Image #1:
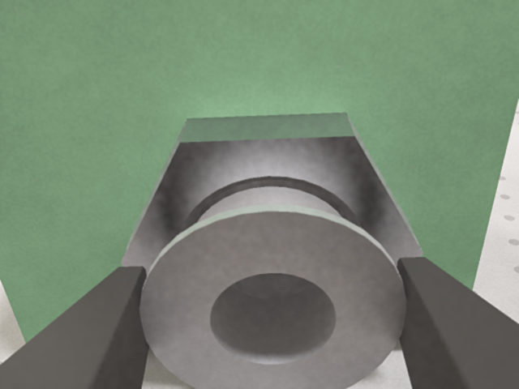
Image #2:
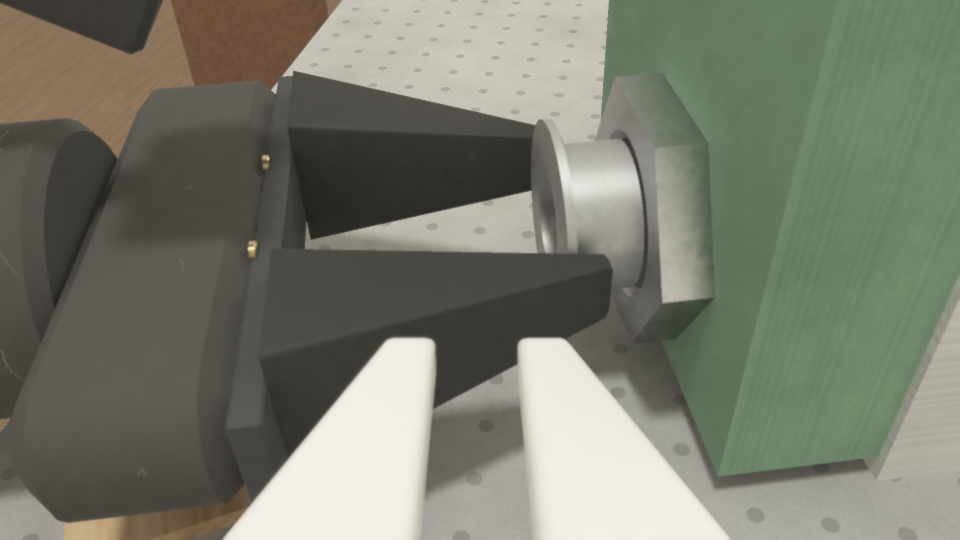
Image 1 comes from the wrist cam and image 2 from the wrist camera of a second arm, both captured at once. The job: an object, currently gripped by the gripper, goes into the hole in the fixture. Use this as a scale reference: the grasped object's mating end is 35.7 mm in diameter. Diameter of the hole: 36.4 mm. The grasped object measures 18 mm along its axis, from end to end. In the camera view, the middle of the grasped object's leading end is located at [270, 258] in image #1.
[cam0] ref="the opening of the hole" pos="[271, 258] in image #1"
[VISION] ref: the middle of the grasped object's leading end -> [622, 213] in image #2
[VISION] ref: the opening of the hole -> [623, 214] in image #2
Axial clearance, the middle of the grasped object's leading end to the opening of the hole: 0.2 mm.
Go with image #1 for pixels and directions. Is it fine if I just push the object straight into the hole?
Yes. It's lined up and straight, so guide it straight in.
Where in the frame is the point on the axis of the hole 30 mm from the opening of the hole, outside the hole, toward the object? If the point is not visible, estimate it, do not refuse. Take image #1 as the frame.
[275, 374]
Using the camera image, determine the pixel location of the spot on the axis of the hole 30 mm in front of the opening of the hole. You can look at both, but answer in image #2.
[499, 226]
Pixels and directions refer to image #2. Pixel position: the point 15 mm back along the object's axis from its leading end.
[561, 219]
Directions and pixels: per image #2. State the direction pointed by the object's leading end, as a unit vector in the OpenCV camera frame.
[0.99, -0.10, 0.07]
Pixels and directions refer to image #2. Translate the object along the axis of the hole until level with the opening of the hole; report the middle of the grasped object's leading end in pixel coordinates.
[623, 213]
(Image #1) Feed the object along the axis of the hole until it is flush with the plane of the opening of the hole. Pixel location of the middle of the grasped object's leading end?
[270, 258]
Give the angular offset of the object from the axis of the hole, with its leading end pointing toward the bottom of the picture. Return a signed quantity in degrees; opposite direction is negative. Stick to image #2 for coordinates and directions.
0
